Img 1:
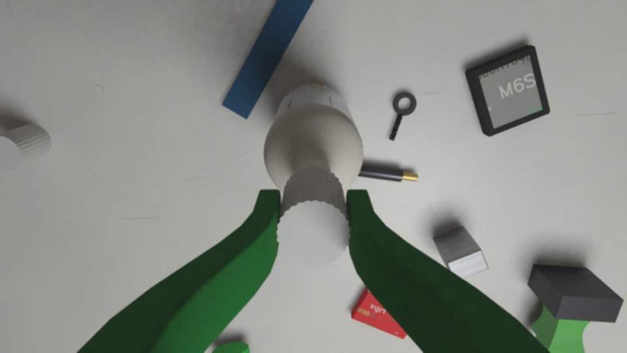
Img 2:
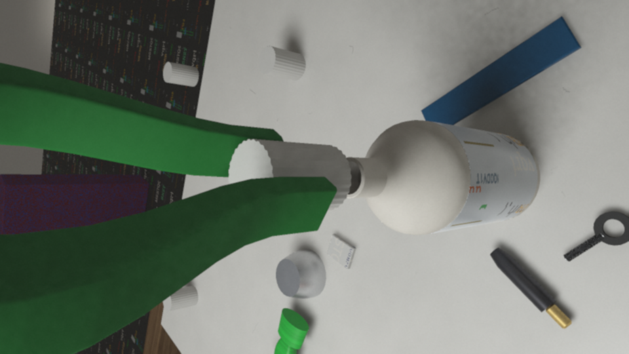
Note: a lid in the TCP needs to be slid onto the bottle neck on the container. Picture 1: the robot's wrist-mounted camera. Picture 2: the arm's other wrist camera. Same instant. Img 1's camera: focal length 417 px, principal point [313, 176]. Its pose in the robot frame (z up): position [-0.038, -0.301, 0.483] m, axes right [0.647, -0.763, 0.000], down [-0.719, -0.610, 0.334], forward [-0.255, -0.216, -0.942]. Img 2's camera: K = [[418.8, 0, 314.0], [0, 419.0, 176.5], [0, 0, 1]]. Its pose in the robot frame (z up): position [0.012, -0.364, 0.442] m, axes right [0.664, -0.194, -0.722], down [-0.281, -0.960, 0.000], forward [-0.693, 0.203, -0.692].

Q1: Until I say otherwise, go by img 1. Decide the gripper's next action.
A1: It's lined up and straight, so guide it straight on.
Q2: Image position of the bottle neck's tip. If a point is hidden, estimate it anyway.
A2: [313, 184]
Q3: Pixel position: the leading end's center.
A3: [313, 194]
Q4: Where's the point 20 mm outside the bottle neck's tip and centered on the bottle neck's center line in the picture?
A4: [313, 205]
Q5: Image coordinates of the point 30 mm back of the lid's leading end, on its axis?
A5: [313, 233]
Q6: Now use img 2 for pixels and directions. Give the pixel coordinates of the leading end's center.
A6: [326, 177]
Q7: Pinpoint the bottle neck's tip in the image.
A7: [348, 177]
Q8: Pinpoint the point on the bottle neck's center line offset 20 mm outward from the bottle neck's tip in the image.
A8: [305, 177]
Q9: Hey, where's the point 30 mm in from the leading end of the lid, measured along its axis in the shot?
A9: [251, 177]
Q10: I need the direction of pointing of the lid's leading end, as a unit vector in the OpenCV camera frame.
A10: [0.72, 0.00, 0.69]
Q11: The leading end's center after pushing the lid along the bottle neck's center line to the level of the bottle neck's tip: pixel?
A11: [348, 177]
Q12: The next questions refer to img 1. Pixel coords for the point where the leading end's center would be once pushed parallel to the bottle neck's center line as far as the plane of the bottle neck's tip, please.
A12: [313, 184]
